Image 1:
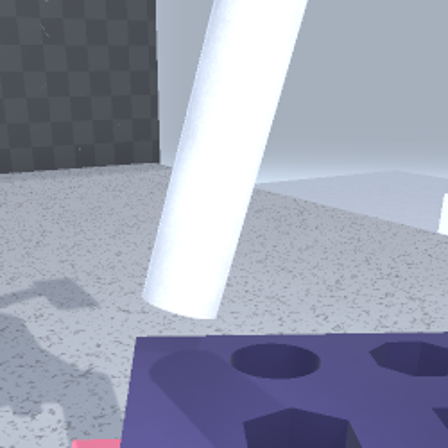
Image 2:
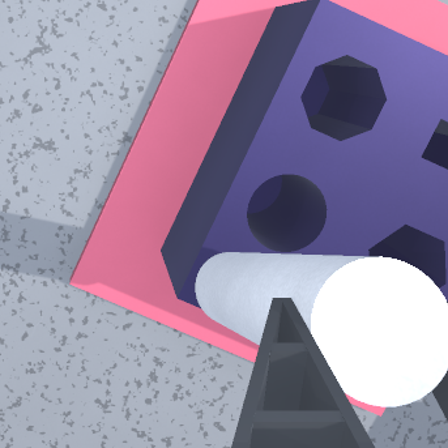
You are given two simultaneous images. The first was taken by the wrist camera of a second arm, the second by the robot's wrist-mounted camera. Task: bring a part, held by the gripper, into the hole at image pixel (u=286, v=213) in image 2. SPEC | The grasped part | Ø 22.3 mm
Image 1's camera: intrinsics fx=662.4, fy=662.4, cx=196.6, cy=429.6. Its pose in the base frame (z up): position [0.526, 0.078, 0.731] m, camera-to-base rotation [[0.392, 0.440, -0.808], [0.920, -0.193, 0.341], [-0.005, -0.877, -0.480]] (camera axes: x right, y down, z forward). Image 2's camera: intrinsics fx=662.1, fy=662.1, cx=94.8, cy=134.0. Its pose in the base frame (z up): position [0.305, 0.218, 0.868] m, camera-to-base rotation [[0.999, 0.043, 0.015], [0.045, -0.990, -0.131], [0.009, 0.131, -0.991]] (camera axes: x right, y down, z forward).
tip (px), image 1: (179, 306)
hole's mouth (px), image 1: (275, 360)
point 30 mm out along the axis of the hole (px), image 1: (280, 255)
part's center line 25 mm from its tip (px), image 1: (202, 219)
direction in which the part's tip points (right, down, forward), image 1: [-0.27, 0.90, 0.35]
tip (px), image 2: (230, 288)
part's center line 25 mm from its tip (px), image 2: (250, 293)
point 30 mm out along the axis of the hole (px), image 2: (318, 239)
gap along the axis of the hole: 12.9 mm
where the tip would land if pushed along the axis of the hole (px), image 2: (222, 274)
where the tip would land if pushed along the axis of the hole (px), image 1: (180, 348)
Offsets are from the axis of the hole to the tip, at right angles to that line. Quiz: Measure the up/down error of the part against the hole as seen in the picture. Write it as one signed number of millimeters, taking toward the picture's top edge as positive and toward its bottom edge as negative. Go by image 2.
-20.6 mm
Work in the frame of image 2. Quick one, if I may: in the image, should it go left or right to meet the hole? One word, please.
right
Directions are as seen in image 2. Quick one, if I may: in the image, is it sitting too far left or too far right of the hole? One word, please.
left
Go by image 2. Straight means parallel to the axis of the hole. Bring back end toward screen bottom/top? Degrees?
Toward screen bottom, 17°
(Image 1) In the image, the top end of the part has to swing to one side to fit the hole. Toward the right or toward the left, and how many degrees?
Toward the left, 15°
